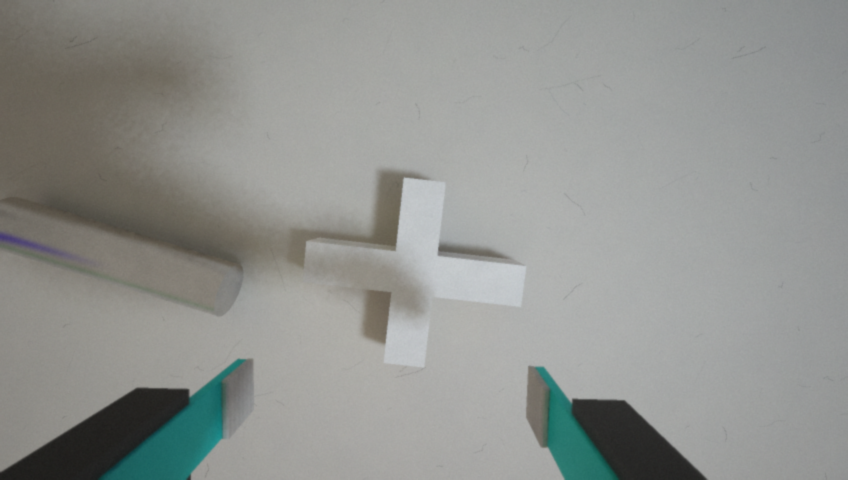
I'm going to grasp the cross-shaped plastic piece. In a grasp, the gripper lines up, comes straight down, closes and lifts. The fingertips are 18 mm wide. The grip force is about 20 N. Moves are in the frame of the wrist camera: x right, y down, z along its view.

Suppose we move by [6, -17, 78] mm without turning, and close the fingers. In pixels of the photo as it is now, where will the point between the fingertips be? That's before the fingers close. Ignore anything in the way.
[414, 301]

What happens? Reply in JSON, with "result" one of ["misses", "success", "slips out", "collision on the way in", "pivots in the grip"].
{"result": "collision on the way in"}

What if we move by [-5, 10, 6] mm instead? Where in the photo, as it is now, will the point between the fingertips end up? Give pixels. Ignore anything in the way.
[377, 410]

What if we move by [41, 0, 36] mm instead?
[495, 357]

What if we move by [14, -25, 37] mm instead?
[429, 297]

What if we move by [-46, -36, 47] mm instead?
[295, 269]

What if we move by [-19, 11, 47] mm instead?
[356, 375]

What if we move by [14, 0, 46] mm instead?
[431, 350]

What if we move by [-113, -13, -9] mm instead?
[23, 356]
